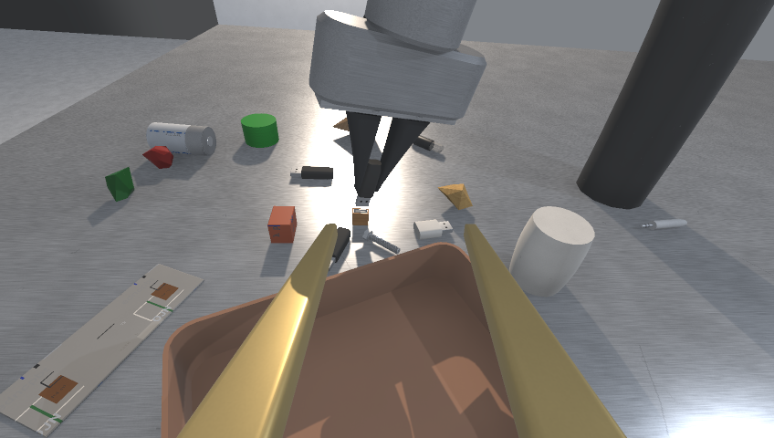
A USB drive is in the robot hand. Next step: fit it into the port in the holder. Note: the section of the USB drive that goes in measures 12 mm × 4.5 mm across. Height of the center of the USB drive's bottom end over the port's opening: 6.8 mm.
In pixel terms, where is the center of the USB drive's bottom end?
(361, 204)
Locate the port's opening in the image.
(360, 210)
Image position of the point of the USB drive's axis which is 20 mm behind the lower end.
(366, 187)
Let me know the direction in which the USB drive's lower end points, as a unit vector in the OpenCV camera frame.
[-0.27, 0.74, 0.61]
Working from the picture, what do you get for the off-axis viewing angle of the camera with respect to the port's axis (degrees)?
51
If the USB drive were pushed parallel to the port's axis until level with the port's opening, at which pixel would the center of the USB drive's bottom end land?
(361, 210)
